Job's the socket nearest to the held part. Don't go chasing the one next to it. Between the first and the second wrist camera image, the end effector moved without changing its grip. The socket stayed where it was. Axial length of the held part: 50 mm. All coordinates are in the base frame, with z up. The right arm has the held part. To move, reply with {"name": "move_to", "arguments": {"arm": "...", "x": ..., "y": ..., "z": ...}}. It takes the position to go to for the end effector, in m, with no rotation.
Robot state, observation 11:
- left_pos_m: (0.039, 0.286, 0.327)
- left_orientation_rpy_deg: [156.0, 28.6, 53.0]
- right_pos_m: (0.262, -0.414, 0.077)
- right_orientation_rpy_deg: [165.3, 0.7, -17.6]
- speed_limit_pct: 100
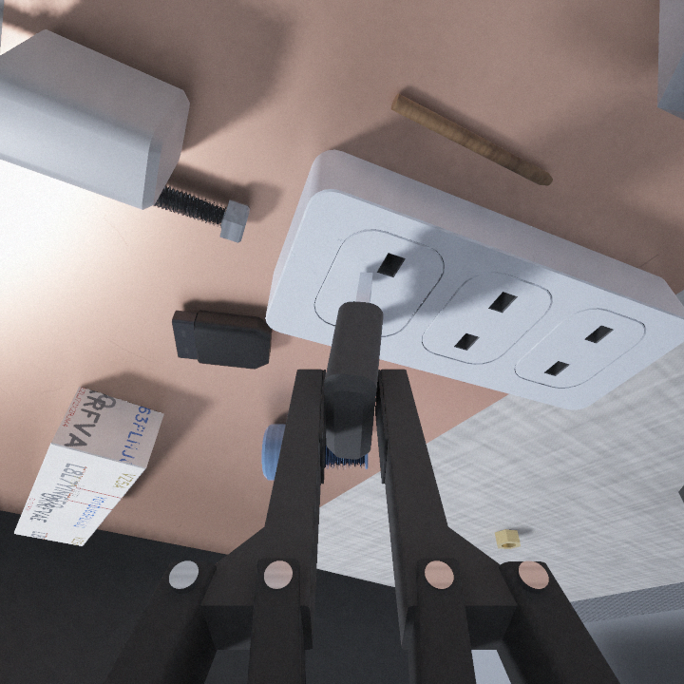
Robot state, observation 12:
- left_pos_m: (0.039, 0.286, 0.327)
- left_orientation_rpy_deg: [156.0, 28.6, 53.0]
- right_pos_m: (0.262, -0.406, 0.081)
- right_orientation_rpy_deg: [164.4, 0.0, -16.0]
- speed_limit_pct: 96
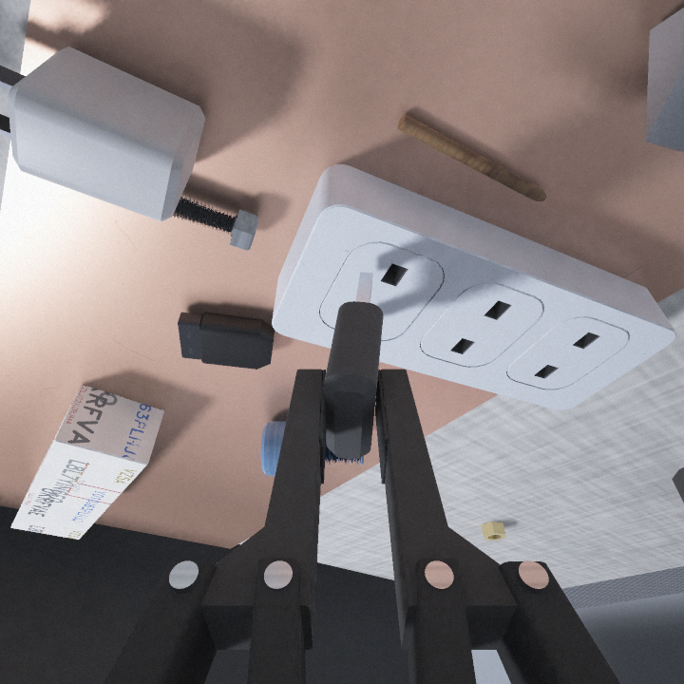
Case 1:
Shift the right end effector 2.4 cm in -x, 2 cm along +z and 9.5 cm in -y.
{"name": "move_to", "arguments": {"arm": "right", "x": 0.238, "y": -0.501, "z": 0.101}}
